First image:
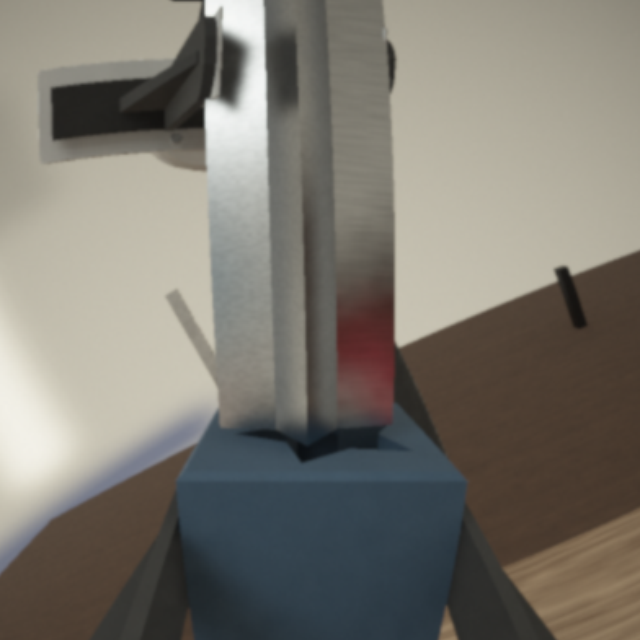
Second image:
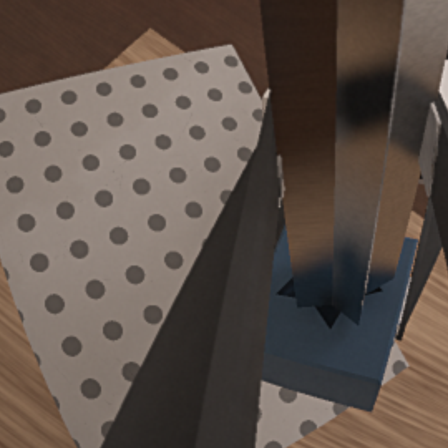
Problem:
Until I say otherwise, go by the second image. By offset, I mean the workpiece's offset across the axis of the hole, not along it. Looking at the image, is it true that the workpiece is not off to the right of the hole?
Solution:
No
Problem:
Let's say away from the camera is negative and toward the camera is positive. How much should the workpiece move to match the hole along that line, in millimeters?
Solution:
-3 mm
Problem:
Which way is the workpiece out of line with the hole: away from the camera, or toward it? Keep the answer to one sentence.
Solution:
It is out of line toward the camera.
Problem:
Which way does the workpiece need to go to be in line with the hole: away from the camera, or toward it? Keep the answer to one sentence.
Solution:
It needs to go away from the camera.
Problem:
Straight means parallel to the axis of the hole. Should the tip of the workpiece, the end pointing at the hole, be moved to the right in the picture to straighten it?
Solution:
Yes
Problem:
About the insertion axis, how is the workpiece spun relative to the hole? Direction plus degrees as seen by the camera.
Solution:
CCW 17°
